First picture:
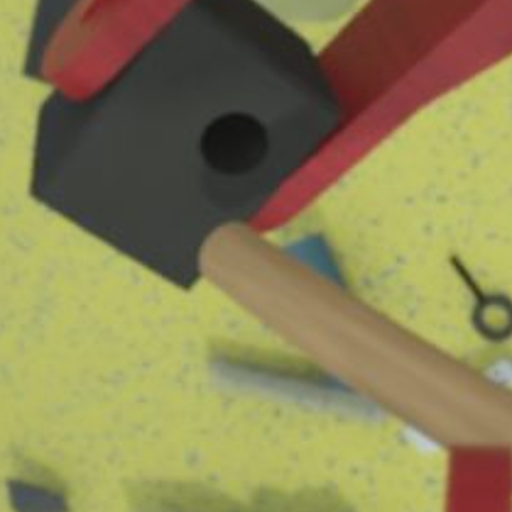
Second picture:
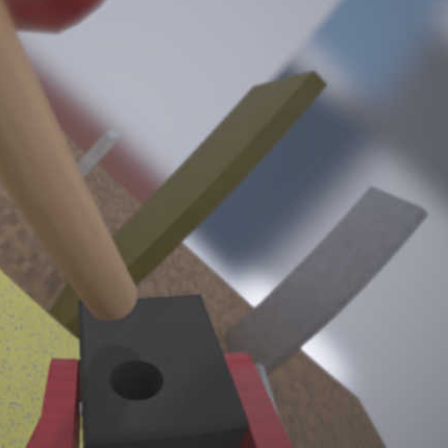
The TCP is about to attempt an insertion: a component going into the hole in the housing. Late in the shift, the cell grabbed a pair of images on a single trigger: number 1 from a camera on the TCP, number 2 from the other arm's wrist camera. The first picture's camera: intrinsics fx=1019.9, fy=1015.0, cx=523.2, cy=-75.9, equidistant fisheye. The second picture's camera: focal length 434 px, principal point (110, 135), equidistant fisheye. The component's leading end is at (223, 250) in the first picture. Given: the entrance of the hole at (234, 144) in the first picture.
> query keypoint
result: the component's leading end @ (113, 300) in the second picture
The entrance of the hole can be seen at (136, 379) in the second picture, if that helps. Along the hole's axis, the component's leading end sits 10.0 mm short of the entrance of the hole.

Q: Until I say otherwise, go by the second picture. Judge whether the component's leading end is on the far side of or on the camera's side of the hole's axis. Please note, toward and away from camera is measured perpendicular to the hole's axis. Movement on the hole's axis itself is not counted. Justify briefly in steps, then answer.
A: The second picture: tip at (113, 300), hole at (136, 379)
The first picture: tip at (223, 250), hole at (234, 144)
Let g be the gap along the axis, d the offset away from the second picture's camera, and s the offset to the right in the second picture
s ≈ -4.2 mm
In the second picture it looks 11.9 mm out along the axis: 0.62 g + 0.78 d + 0.04 s = 11.9
In the first picture it looks -4.5 mm across the axis (right is positive): -0.87 d - 0.49 s = -4.5
Solving: g = 10.0 mm, d = 7.5 mm
Answer: far side
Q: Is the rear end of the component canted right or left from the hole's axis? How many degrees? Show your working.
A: Tip at (113, 300)
30 mm back along its center line: (36, 167)
If it were straight, that would be at (119, 109)
The difference has a component of 69.8 px left
At about 8.86 px/mm, that's 69.8 / 8.86 = 7.9 mm
Its rear end leans asin(7.9 / 30) = 15° that way, so its tip points right
Answer: 15° left
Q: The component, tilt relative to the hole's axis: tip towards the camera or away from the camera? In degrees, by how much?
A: 23° away
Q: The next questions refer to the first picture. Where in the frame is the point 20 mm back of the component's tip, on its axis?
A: (339, 331)
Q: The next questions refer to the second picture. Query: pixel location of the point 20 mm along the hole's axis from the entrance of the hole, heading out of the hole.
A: (145, 281)
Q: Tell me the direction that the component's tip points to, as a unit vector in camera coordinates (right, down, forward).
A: [0.27, 0.73, 0.63]
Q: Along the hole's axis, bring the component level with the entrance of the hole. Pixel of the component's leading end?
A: (112, 344)
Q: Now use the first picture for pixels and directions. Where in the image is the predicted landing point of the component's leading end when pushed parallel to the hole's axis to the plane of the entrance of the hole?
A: (213, 205)
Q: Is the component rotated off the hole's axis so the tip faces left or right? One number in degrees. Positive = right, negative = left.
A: -27
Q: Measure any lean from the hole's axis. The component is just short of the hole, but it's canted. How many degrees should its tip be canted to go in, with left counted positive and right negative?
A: -27°
